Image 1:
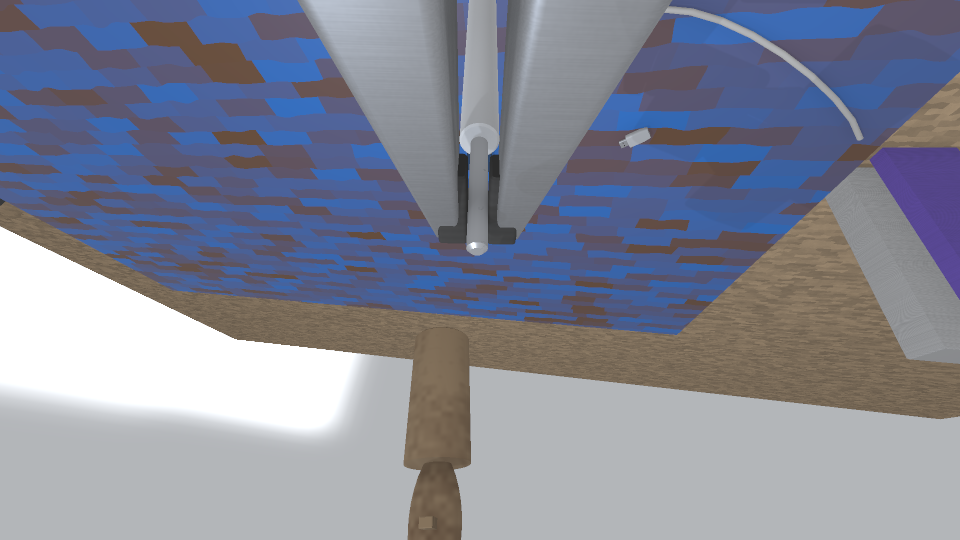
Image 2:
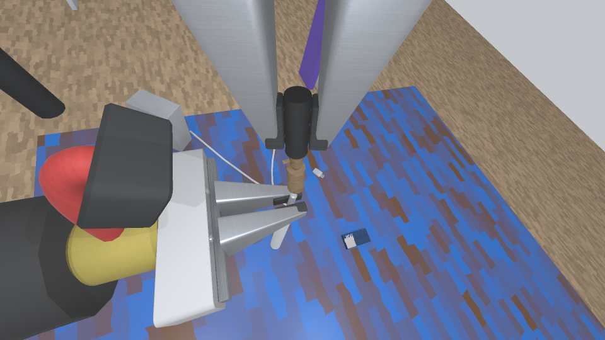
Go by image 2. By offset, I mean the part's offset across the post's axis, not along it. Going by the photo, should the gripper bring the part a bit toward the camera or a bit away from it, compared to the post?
A bit away from the camera, 8.0 mm.
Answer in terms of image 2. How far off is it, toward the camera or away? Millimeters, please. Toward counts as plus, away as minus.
+8.0 mm
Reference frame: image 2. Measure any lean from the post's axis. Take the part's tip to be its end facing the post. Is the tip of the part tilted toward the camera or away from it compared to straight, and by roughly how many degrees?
Away from the camera, 3°
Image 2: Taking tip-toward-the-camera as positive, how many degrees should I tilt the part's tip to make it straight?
3 degrees
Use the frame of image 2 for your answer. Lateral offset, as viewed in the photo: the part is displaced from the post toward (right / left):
Left
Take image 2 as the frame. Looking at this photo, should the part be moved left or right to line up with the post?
It should be moved right.
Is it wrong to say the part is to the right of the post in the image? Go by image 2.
Yes
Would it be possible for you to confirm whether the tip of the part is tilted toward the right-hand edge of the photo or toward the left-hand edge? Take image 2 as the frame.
It is tilted toward the right-hand edge.
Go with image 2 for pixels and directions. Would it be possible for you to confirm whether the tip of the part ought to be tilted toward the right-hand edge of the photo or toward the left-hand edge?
It ought to be tilted toward the left-hand edge.
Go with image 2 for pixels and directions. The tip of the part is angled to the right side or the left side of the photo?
It is angled to the right side.
